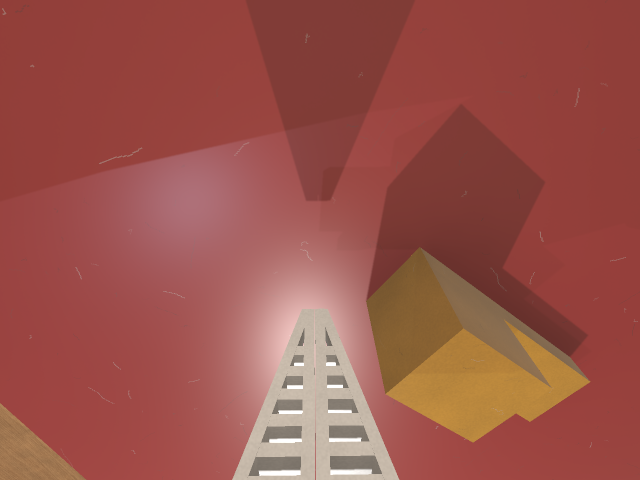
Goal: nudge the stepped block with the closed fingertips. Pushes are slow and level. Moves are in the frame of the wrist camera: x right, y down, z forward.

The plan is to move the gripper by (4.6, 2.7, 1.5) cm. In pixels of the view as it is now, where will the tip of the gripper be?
(430, 374)

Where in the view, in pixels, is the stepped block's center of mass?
(467, 346)

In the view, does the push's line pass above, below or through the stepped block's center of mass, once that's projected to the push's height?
Below it

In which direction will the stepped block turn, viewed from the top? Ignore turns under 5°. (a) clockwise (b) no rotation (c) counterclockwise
c
